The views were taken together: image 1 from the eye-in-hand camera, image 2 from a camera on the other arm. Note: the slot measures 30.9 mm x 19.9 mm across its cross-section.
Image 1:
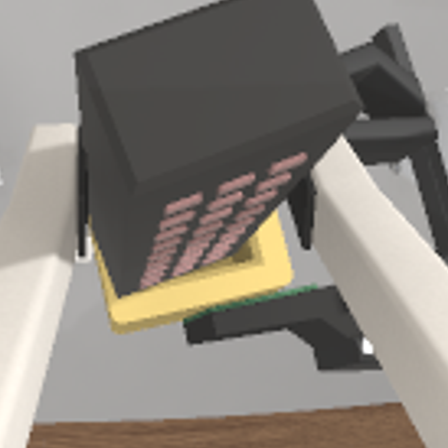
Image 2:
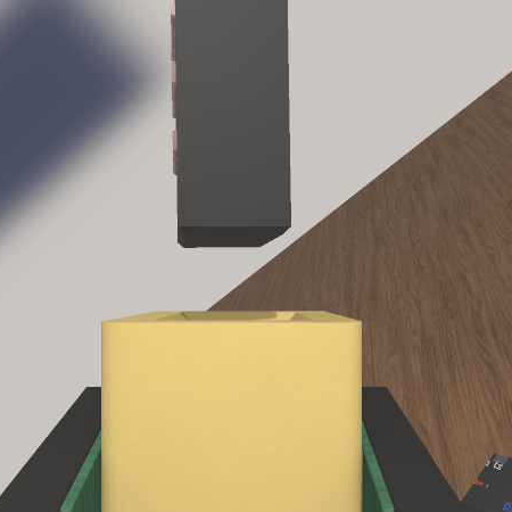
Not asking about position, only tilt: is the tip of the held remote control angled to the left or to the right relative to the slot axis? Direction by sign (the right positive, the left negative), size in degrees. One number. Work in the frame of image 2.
0.9
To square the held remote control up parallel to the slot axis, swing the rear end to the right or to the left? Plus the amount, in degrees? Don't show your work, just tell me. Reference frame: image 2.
0.9° right
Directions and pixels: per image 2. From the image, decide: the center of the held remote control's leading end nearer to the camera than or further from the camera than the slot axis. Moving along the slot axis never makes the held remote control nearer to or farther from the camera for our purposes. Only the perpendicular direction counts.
Further
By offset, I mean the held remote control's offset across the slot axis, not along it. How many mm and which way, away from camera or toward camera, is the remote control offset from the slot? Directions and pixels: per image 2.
8.6 mm away from the camera.
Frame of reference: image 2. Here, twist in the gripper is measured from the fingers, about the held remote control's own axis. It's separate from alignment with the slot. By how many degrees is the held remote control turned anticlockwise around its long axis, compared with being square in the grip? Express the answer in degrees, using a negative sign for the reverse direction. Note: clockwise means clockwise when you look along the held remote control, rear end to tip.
19.2
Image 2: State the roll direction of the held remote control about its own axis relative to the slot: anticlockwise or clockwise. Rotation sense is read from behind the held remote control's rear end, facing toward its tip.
Anticlockwise
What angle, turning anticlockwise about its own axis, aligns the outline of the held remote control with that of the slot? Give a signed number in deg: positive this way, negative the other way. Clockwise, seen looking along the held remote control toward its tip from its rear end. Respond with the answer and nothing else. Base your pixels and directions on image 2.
-8.0
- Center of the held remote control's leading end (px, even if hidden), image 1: [161, 241]
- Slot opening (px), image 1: [189, 235]
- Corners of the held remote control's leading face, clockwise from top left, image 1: [96, 230], [201, 191], [226, 253], [120, 293]
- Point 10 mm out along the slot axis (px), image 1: [192, 229]
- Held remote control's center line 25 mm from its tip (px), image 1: [168, 225]
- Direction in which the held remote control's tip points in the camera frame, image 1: [0.04, 0.36, 0.93]
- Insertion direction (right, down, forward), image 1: [0.04, 0.37, 0.93]
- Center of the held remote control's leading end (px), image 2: [227, 241]
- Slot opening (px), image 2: [236, 315]
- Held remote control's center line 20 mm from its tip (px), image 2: [226, 140]
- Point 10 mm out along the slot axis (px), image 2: [236, 260]
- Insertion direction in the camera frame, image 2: [0.00, 1.00, -0.01]
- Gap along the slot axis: 14.1 mm
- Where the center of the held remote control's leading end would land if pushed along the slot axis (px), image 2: [227, 313]
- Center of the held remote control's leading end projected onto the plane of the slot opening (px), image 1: [158, 250]
